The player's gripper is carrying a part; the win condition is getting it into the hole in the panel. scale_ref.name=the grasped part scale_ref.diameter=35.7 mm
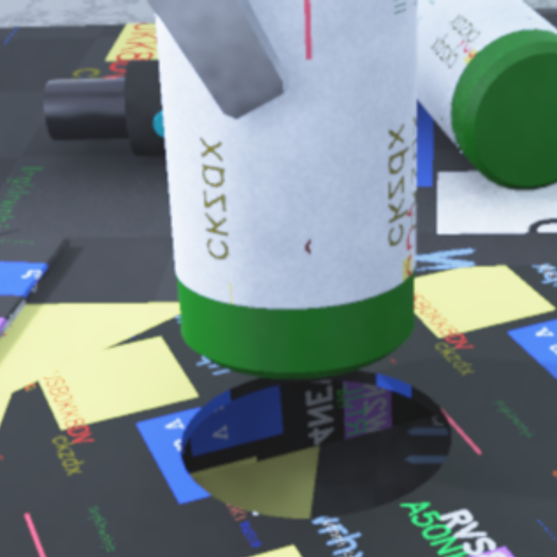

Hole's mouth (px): (315, 437)
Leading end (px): (298, 334)
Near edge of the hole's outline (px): (321, 517)
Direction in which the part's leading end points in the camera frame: [0.02, 0.87, 0.49]
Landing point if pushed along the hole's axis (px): (302, 400)
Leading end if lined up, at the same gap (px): (311, 369)
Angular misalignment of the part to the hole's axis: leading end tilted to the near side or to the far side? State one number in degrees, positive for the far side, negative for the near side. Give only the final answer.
-5
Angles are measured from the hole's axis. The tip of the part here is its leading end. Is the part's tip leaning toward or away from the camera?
It's leaning toward the camera.
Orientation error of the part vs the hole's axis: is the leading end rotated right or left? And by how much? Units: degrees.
2 deg left
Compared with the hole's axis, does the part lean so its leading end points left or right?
Left
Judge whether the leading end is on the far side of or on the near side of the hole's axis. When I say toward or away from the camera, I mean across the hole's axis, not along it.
Far side
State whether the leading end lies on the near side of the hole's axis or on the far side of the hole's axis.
Far side
